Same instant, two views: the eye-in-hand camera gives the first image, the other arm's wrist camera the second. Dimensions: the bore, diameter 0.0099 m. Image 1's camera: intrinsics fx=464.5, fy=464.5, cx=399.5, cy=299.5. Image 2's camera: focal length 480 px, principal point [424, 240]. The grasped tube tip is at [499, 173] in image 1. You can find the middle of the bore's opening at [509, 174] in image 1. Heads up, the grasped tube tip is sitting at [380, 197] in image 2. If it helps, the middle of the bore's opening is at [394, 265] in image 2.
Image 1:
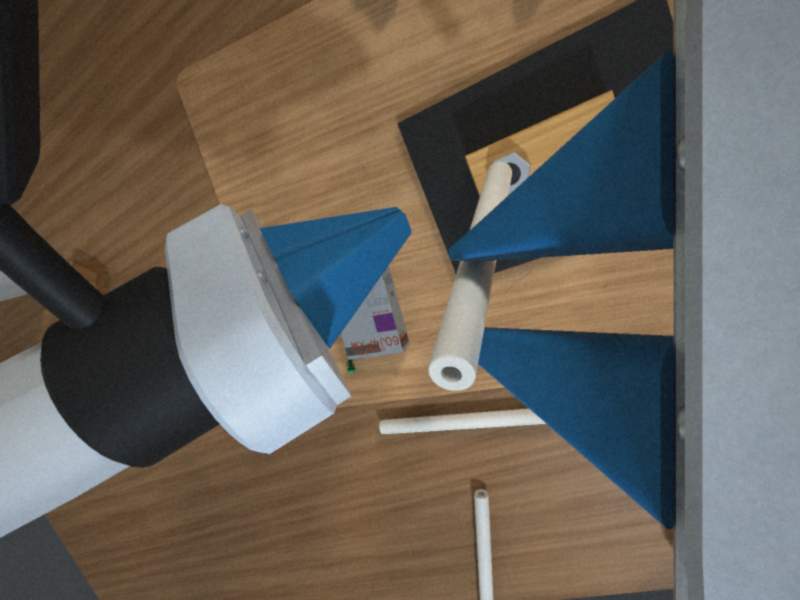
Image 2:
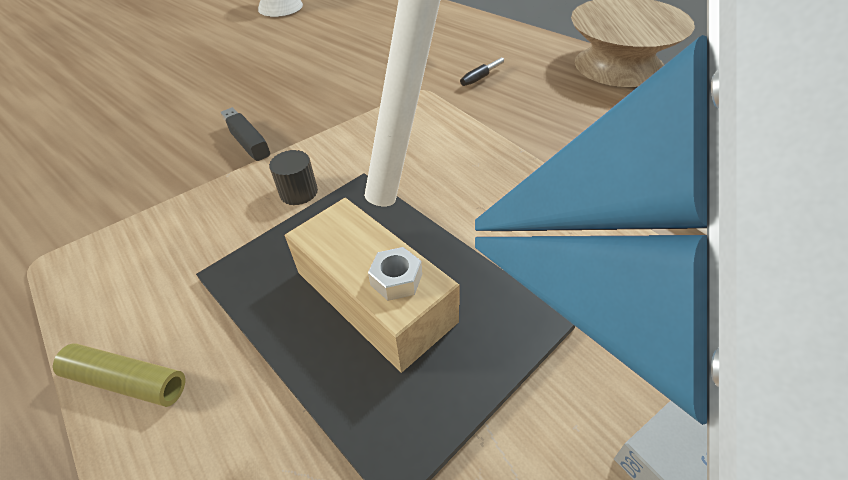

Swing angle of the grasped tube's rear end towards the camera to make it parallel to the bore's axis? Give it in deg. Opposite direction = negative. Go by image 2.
7

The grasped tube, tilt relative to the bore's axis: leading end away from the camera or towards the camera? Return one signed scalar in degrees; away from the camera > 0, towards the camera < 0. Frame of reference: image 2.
-7

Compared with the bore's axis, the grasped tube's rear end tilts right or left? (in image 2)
right

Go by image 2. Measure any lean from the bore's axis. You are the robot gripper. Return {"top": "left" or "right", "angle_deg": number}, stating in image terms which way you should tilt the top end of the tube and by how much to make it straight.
{"top": "left", "angle_deg": 16}

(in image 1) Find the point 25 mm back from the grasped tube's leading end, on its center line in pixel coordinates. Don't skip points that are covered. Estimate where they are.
[493, 198]

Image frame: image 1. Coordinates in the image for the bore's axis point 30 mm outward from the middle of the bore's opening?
[501, 177]

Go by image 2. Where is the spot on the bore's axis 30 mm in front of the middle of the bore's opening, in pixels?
[386, 201]

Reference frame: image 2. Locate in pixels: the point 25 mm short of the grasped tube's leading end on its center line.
[395, 118]

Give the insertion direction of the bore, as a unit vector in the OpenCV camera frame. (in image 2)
[0.04, 0.68, 0.73]

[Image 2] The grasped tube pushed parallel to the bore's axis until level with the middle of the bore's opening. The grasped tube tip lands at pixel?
[390, 267]

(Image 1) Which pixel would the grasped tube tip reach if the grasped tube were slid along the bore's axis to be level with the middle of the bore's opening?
[509, 170]
